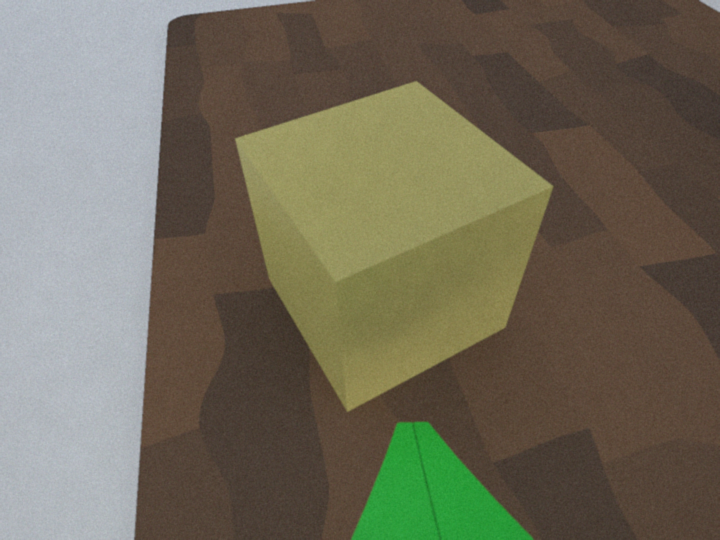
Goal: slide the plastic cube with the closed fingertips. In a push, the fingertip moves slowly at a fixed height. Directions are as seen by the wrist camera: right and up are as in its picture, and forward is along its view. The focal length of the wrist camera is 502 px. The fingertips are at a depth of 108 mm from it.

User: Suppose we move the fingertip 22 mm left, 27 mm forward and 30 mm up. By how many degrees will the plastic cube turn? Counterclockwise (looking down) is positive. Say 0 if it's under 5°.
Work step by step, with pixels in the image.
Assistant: The push goes from (412, 439) to (320, 294).
In the image, it goes mostly up.
The center of mass is at (382, 241). Projected to the push's height, it's at (383, 214).
The push's line passes left of the center of mass.
Pushing up, left of the center of mass, turns it clockwise.
Answer: -15

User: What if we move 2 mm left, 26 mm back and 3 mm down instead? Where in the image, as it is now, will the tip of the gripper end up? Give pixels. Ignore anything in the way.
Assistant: (414, 511)

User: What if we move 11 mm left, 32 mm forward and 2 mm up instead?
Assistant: (362, 395)

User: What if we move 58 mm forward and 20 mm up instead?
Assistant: (394, 321)

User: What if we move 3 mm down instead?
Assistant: (412, 452)
